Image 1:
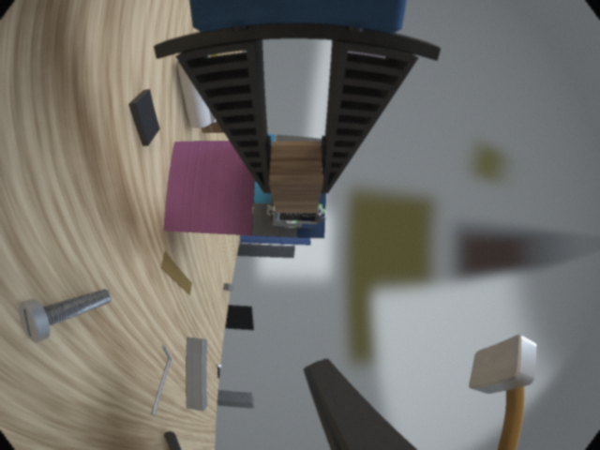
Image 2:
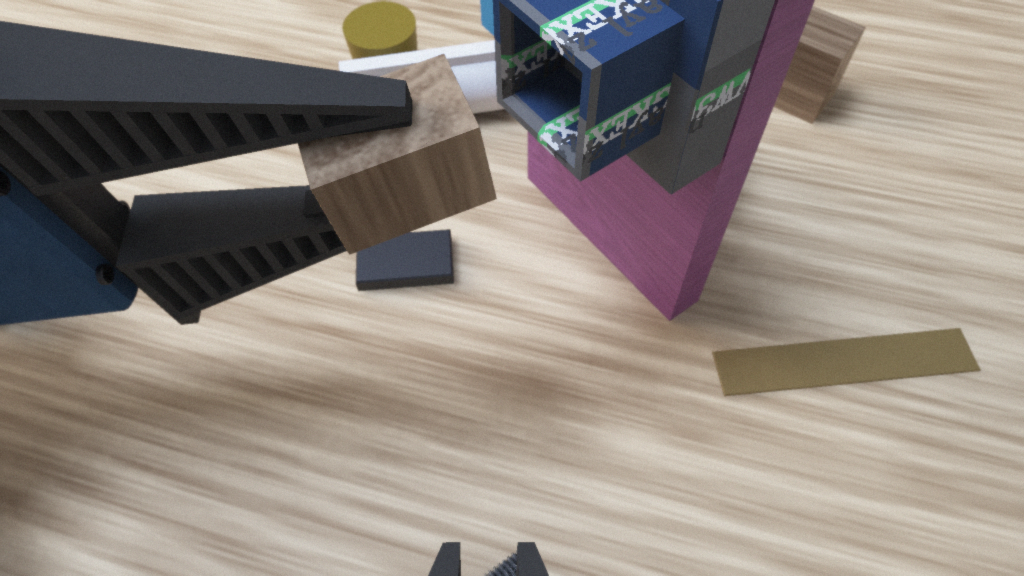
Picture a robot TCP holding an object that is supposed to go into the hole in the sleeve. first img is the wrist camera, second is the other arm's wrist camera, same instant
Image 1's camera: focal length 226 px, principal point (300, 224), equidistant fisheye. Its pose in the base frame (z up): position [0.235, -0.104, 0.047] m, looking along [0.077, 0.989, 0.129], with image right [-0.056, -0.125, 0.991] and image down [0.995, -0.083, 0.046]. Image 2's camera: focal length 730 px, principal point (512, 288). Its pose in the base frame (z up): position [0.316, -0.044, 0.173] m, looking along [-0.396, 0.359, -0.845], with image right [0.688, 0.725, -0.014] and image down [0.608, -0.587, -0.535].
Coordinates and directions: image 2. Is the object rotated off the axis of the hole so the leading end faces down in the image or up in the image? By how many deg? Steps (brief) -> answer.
Leading end at (471, 127)
30 mm back along its center line: (337, 177)
If it were straight, that would be at (348, 194)
The difference has a component of 20.1 px up in the image
At about 5.02 px/mm, that's 20.1 / 5.02 = 4.0 mm
Its rear end leans asin(4.0 / 30) = 8° that way, so its leading end points down in the image
Final answer: down, 8°

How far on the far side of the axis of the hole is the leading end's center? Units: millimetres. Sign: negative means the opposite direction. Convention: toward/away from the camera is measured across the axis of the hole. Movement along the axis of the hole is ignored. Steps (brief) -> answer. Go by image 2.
Leading end at (471, 127), hole at (538, 87)
Gap along the axis ≈ 16.2 mm
Pushed straight in, it lands at (531, 95)
Its miss has a component of 8.8 px away from the camera
Scale that way ≈ 2.12 px/mm
Offset = 8.8 / 2.12 = 4.2 mm
Final answer: 4.2

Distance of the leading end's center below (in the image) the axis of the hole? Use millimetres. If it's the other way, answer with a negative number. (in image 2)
0.8

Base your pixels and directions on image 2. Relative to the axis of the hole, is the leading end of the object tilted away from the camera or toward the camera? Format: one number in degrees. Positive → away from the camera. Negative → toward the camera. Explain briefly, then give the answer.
If it were straight, the object would be seen about 69° from end-on
It's seen about 84° from end-on
Its rear end leans 84 - 69 = 15° away from the camera, so its leading end points toward the camera
Final answer: -15

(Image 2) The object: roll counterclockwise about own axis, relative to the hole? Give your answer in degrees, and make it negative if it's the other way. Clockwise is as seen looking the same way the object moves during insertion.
1
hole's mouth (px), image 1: (298, 202)
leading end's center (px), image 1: (296, 194)
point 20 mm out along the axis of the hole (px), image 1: (303, 197)
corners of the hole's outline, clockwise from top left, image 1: (281, 183), (317, 185), (316, 221), (279, 219)
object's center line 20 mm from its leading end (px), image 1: (296, 176)
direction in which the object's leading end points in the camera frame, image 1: [-0.02, 0.32, 0.95]
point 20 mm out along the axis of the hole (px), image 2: (460, 129)
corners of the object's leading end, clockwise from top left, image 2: (444, 53), (479, 127), (497, 198), (464, 128)
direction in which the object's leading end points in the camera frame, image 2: [0.93, -0.36, 0.07]
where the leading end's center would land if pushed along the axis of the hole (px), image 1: (293, 198)
